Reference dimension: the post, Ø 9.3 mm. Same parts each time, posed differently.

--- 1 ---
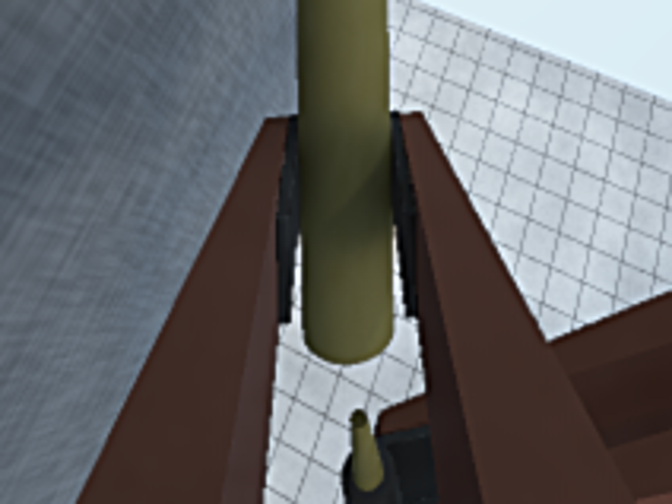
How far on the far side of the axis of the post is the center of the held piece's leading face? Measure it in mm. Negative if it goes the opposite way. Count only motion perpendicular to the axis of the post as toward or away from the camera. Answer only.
6

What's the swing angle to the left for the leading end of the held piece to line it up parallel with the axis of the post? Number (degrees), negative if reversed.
-9

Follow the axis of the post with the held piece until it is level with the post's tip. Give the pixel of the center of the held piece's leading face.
(356, 379)

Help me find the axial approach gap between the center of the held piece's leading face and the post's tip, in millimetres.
9 mm

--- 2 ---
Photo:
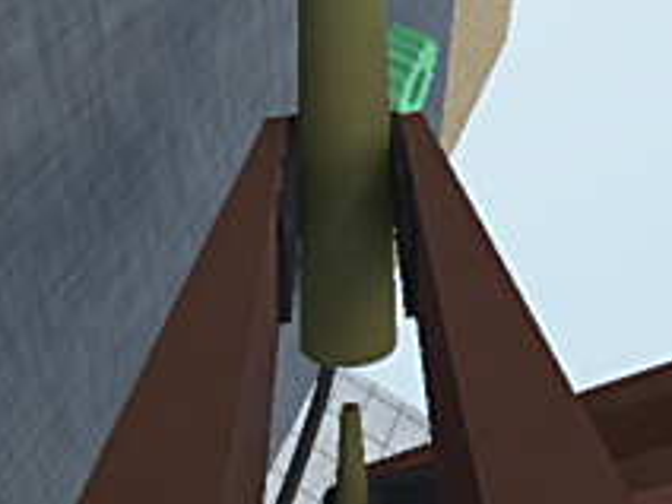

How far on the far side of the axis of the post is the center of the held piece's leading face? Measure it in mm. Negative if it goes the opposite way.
0

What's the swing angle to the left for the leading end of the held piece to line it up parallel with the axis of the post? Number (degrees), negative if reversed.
0

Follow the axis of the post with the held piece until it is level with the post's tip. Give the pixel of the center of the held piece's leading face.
(350, 408)

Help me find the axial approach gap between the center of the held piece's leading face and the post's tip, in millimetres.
8 mm

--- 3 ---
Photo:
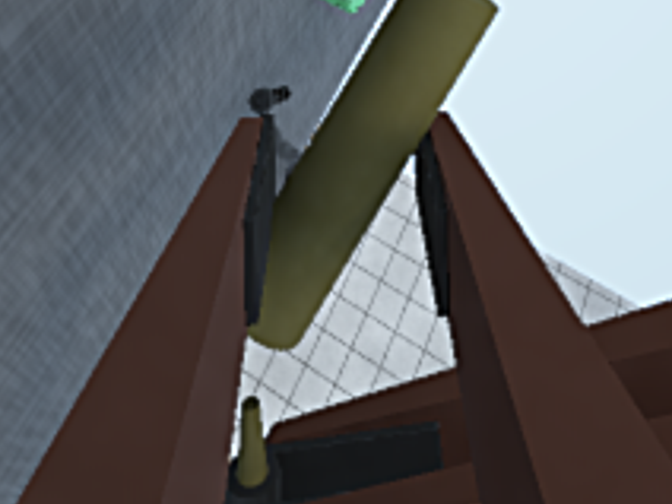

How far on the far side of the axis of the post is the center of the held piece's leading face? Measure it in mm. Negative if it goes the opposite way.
-1

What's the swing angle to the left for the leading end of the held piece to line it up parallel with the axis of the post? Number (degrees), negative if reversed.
-32

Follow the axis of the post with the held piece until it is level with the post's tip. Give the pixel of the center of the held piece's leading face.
(264, 405)

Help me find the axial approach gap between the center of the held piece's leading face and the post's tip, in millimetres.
14 mm

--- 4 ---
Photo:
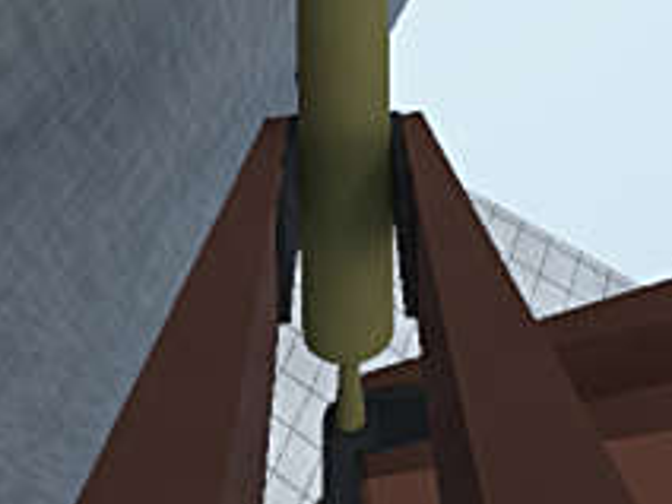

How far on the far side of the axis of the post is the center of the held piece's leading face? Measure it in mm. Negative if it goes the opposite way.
0

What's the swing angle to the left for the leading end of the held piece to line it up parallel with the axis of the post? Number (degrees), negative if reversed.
0

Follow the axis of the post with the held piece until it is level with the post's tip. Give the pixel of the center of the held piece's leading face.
(348, 348)

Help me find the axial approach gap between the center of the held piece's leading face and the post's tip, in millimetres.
3 mm

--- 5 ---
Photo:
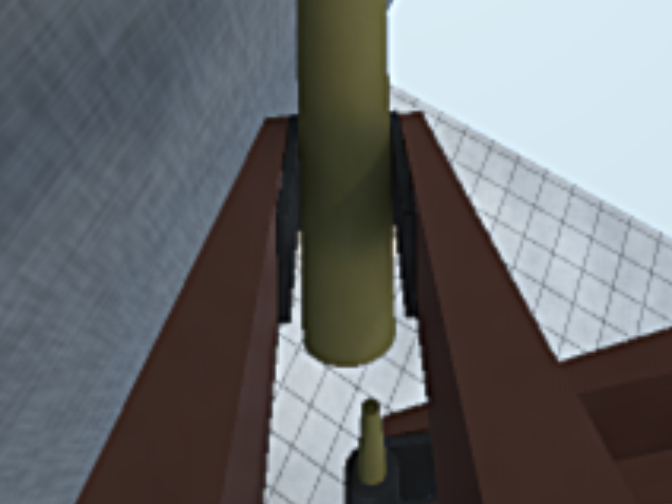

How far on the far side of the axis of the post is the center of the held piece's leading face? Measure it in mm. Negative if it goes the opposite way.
0

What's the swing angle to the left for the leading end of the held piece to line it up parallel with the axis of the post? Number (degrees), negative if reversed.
0

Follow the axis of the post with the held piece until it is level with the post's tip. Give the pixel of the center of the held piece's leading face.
(350, 405)

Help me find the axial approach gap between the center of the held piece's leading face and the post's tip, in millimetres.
12 mm

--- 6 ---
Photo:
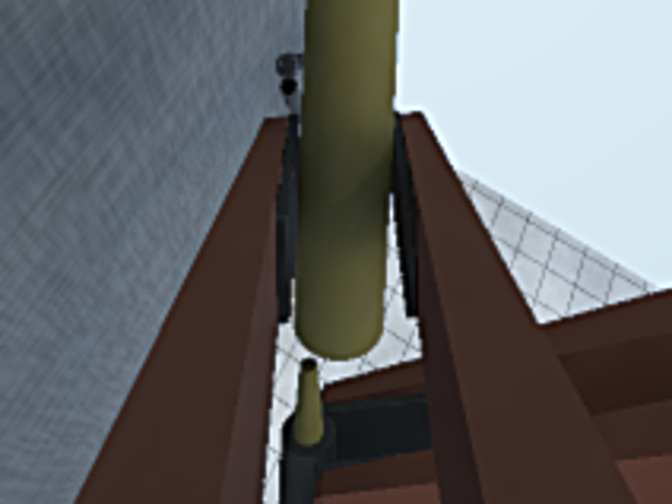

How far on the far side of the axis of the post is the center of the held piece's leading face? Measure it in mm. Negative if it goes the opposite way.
2

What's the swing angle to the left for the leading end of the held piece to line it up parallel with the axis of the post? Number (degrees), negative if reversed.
-2

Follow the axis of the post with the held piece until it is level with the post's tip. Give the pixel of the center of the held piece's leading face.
(338, 352)

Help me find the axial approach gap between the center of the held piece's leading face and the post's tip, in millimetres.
5 mm

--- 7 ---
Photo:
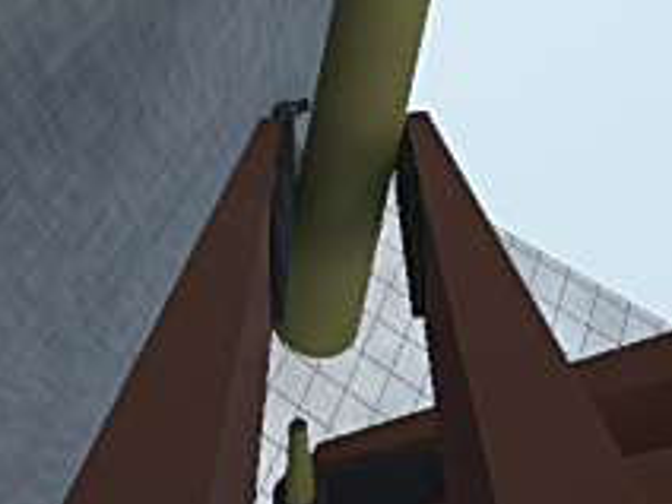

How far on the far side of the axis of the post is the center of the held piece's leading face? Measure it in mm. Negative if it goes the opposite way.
0

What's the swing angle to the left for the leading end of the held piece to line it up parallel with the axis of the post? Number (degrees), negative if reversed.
-12

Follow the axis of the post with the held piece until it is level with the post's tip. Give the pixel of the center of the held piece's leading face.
(316, 422)

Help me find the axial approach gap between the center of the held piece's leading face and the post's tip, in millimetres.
16 mm

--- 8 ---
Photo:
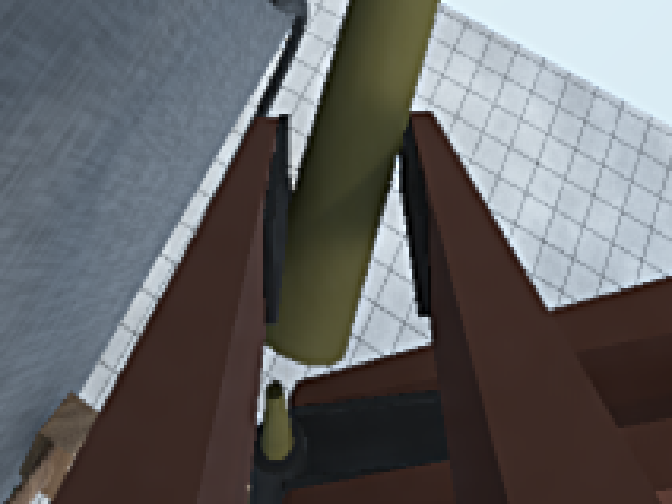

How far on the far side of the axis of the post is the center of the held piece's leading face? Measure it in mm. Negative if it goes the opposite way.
1

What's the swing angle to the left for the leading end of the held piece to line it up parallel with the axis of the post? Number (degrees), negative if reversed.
-21

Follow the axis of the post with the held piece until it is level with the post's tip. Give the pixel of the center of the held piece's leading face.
(301, 381)

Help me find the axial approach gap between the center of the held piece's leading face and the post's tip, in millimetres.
8 mm
